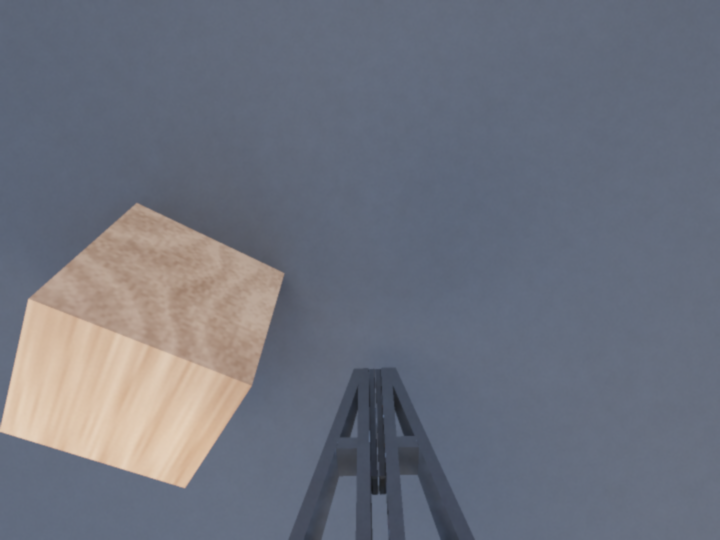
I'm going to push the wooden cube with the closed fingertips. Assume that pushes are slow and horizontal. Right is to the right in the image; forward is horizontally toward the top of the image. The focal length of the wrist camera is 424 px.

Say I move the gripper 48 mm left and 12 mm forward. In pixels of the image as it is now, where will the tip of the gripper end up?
(215, 347)

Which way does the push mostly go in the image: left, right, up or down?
left

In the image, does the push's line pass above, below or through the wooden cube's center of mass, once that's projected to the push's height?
Through it

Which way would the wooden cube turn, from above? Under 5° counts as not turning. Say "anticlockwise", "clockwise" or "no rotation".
no rotation

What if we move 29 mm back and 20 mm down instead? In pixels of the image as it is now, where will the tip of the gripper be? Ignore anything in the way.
(372, 391)

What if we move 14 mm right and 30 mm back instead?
(413, 437)

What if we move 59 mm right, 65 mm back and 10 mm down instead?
(512, 471)

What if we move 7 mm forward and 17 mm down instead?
(374, 324)

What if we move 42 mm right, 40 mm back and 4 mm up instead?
(490, 466)

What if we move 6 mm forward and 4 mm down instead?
(375, 354)
